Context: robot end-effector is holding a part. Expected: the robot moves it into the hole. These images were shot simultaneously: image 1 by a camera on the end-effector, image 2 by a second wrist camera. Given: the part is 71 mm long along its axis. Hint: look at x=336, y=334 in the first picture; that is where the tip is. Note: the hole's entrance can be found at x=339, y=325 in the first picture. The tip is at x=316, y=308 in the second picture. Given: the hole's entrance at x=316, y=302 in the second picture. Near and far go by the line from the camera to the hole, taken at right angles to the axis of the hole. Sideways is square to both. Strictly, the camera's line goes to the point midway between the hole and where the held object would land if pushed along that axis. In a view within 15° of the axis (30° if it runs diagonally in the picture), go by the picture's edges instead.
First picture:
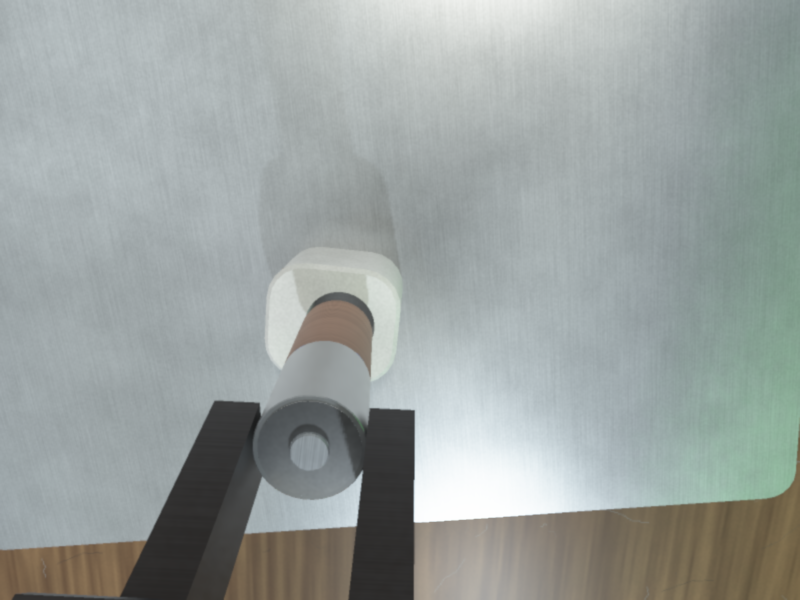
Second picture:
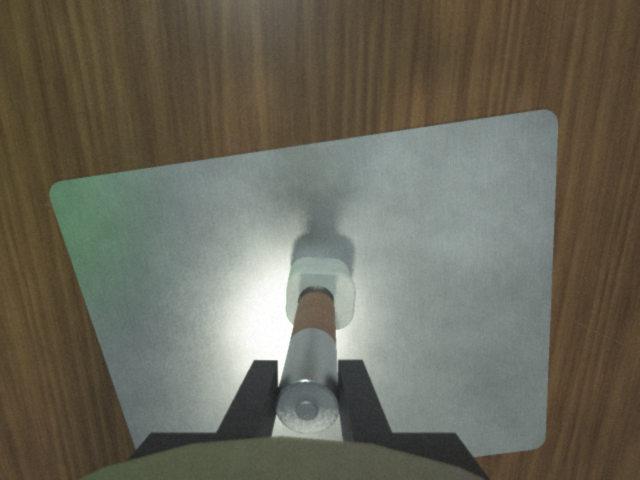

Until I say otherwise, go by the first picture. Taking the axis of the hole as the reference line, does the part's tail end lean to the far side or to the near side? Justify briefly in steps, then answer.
If it were straight, the part would be seen about 20° from end-on
It's seen about 18° from end-on
Its tail end leans 20 - 18 = 2° to the near side, so its tip points to the far side
=> near side
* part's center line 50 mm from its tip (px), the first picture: x=320, y=404
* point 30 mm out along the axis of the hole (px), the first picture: x=325, y=360
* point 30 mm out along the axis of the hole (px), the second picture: x=317, y=328
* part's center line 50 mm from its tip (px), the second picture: x=310, y=368
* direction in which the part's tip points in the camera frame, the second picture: [0.05, -0.24, 0.97]
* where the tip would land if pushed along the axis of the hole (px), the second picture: x=315, y=302
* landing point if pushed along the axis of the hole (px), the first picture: x=340, y=326
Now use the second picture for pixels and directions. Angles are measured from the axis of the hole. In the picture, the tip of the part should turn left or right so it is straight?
left
